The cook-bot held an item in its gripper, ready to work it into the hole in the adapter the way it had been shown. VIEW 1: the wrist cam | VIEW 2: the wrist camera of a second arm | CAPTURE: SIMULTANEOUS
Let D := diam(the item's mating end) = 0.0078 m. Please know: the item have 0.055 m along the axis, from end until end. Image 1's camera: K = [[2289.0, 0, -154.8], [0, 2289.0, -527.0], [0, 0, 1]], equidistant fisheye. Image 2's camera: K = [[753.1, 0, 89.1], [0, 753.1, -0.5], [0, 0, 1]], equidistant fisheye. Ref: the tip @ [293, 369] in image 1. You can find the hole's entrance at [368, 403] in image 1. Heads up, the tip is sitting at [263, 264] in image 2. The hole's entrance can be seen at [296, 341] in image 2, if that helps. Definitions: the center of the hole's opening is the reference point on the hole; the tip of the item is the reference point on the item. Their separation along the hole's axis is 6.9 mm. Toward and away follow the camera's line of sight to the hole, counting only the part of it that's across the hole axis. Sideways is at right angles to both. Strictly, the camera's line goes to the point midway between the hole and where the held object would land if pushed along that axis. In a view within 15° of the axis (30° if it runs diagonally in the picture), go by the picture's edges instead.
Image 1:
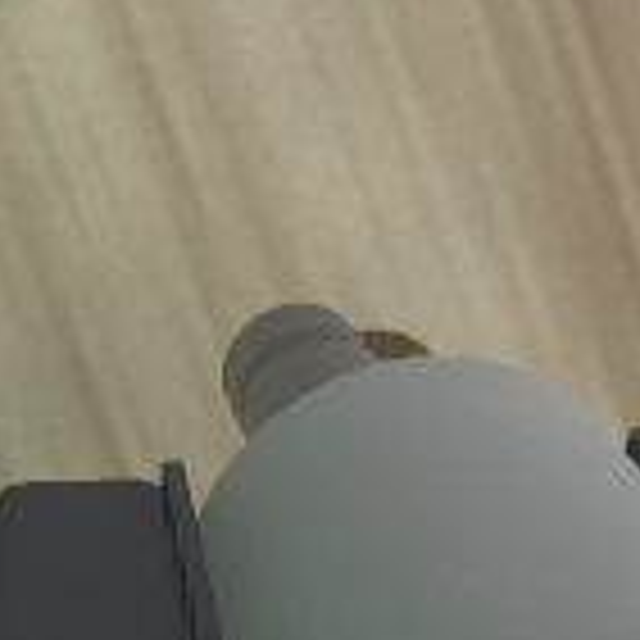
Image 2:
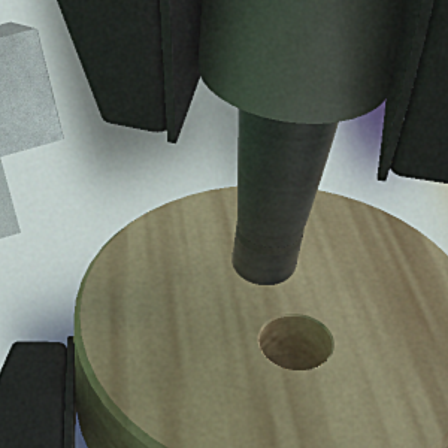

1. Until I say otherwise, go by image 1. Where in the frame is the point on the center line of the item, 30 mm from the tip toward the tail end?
[435, 605]

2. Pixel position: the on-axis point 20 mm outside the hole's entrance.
[460, 539]

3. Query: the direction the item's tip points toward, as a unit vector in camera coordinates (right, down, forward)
[-0.01, 0.05, 1.00]

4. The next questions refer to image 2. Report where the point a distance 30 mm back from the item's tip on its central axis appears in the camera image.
[299, 36]

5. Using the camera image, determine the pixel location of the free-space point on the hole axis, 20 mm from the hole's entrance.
[327, 212]

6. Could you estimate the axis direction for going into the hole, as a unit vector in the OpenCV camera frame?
[0.00, 0.92, 0.39]

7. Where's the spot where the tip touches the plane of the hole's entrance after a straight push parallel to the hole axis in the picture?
[255, 303]

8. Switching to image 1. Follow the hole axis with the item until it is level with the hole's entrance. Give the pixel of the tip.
[268, 328]

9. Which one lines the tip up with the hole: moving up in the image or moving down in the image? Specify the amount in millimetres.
down, 4.9 mm

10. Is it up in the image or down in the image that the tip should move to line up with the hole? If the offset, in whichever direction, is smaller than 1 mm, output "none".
down

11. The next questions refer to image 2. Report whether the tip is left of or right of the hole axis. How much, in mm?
left, 5.8 mm

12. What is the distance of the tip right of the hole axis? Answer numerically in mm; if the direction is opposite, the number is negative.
-5.8
